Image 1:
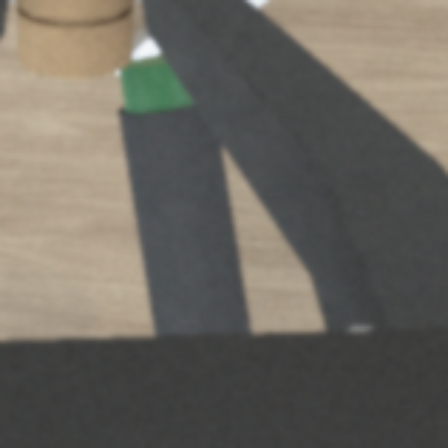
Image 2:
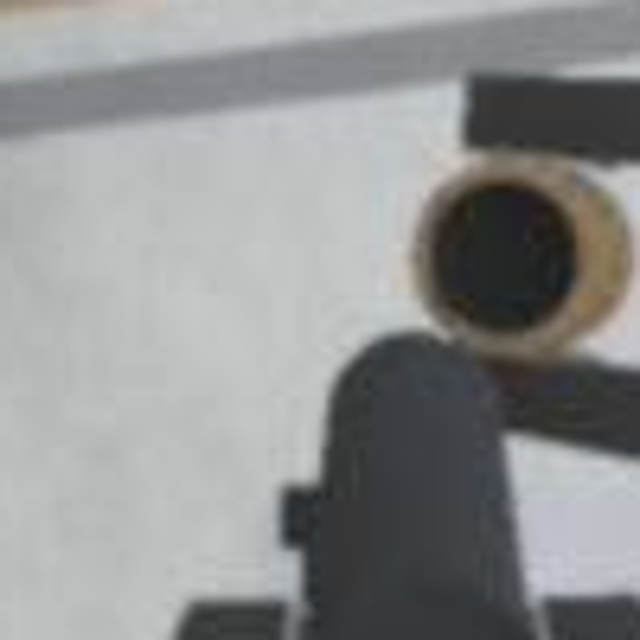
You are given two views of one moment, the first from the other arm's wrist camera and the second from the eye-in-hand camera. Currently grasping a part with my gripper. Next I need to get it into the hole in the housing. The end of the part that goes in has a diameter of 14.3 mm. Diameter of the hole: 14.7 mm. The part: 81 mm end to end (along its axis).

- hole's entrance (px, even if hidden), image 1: (75, 57)
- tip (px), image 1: (158, 58)
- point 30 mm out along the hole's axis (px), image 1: (75, 219)
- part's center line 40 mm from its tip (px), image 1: (195, 284)
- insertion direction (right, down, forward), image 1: [0.01, -0.96, -0.29]
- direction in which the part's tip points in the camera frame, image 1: [-0.16, -0.99, -0.03]
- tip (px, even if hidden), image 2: (413, 397)
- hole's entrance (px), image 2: (503, 258)
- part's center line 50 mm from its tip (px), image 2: (415, 552)
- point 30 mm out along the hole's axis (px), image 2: (430, 260)
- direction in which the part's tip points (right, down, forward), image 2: [-0.06, -0.37, 0.93]
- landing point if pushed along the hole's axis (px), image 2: (421, 395)
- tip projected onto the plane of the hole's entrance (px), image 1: (158, 41)
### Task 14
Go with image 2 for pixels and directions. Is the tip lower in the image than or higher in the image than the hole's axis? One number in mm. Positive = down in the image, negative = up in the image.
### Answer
+13.5
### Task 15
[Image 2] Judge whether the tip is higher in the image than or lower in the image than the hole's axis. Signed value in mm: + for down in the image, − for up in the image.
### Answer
+13.5
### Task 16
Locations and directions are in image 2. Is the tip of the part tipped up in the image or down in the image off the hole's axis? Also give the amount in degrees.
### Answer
up, 11°
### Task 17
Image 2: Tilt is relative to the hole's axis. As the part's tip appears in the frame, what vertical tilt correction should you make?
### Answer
Tip tilted down
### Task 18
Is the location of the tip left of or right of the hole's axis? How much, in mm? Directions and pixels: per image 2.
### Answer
left, 8.5 mm
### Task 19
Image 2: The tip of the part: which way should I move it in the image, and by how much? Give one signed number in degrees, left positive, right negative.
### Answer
-14°
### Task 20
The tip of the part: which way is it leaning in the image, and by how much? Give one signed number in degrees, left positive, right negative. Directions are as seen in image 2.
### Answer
14°
